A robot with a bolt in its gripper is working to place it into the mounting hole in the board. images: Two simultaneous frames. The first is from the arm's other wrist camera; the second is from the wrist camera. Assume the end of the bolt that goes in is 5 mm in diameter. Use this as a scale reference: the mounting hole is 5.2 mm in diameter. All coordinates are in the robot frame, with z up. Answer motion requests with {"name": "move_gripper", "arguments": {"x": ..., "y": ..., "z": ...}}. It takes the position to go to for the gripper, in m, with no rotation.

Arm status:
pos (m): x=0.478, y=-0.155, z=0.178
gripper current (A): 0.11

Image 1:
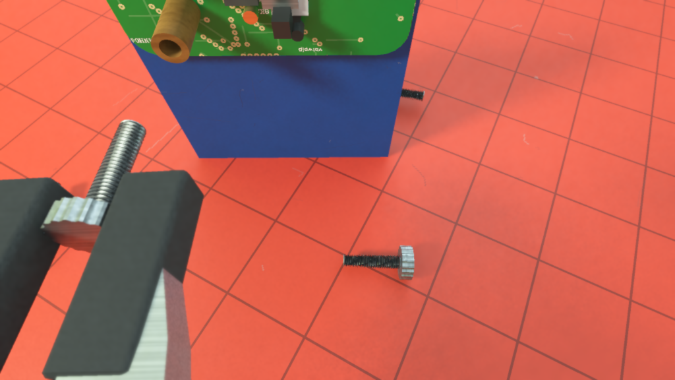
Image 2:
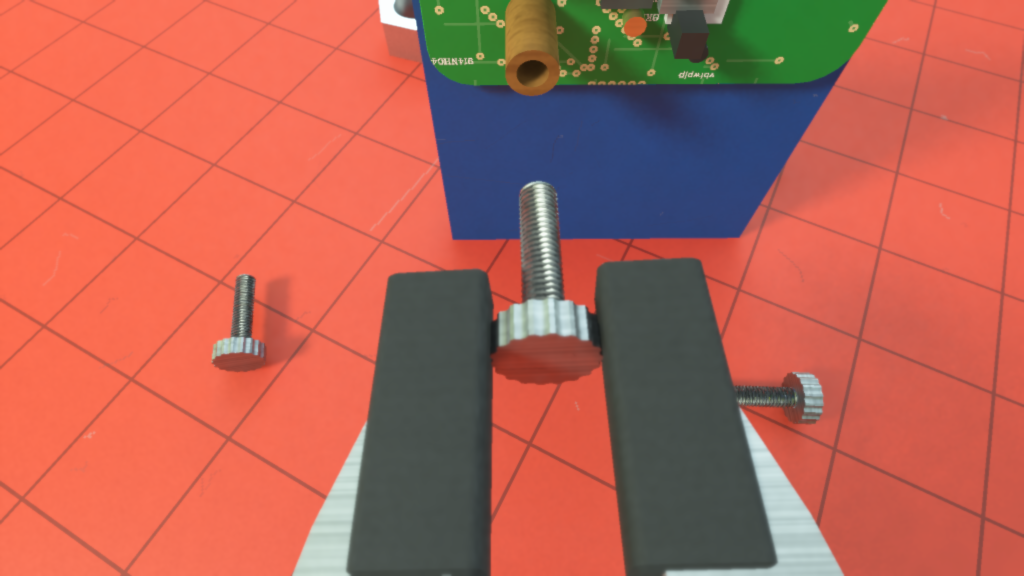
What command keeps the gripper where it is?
{"name": "move_gripper", "arguments": {"x": 0.478, "y": -0.155, "z": 0.178}}
